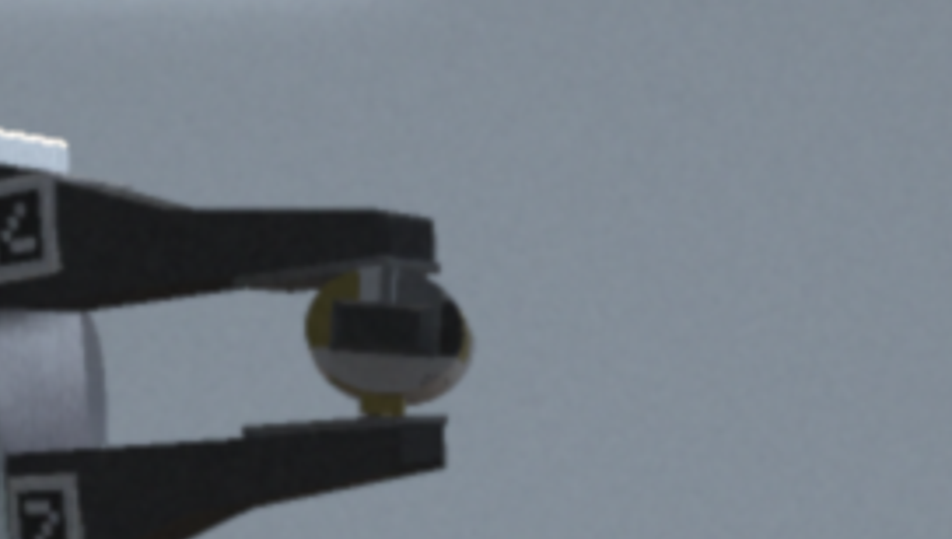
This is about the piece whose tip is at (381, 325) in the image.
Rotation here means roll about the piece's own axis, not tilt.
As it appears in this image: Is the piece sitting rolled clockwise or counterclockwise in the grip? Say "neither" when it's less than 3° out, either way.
Clockwise
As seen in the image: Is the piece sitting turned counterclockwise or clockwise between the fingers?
Clockwise
